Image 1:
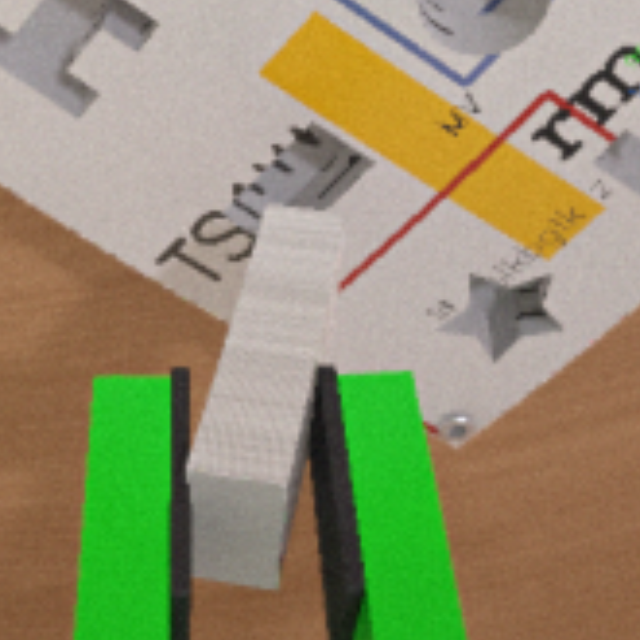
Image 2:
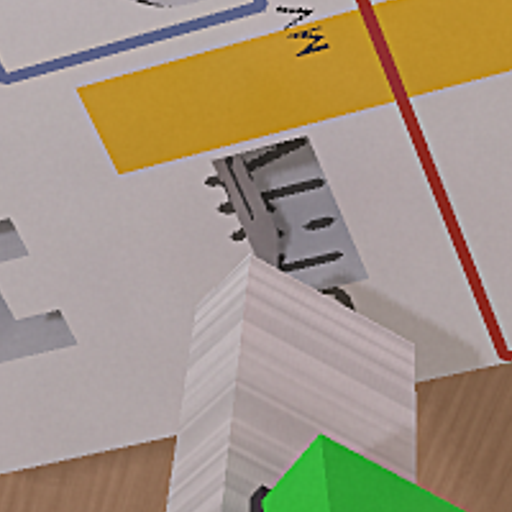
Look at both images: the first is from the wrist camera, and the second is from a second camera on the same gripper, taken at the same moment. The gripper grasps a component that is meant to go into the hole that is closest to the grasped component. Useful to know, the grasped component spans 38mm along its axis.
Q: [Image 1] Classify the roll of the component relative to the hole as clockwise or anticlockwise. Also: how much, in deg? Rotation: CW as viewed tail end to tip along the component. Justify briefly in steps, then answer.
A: Across its tip, its midline runs from (264, 261) to (340, 271)
Matched to the hole, that would run from (272, 246) to (331, 286)
So it's rolled about 36° anticlockwise
Answer: anticlockwise, 36°
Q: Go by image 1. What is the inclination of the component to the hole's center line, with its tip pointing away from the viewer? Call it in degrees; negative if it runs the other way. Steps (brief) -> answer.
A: If it were straight, the component would be seen about 41° from end-on
It's seen about 42° from end-on
Its tail end leans 42 - 41 = 1° away from the viewer, so its tip points toward the viewer
Answer: -1
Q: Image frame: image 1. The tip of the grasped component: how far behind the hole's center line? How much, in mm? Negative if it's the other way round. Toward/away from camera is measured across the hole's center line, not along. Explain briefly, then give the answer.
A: Image 1: tip at (302, 266), hole at (296, 189)
Image 2: tip at (305, 324), hole at (291, 220)
Let g be the gap along the axis, d the offset away from image 1's camera, and s the offset to the right in image 1
s ≈ 1.1 mm
In image 1 it looks 8.7 mm out along the axis: 0.61 g + 0.79 d = 8.7
In image 2 it looks 1.2 mm across the axis (right is positive): 0.83 d + 0.55 s = 1.2
Solving: g = 13.3 mm, d = 0.7 mm
Answer: 0.7
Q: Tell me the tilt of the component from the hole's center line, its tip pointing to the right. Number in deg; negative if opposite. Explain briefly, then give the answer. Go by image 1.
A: Tip at (302, 266)
30 mm back along its center line: (250, 471)
If it were straight, that would be at (290, 473)
The difference has a component of 40.3 px to the left
At about 10.89 px/mm, that's 40.3 / 10.89 = 3.7 mm
Its tail end leans asin(3.7 / 30) = 7° that way, so its tip points to the right
Answer: 7
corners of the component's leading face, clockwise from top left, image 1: (266, 203), (345, 213), (335, 325), (261, 315)
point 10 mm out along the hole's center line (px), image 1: (293, 242)
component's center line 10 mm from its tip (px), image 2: (298, 428)
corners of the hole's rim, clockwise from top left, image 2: (211, 160), (307, 135), (369, 278), (276, 300)
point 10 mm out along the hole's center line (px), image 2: (291, 299)
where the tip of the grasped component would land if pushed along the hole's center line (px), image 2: (304, 216)
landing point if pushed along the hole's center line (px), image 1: (305, 194)
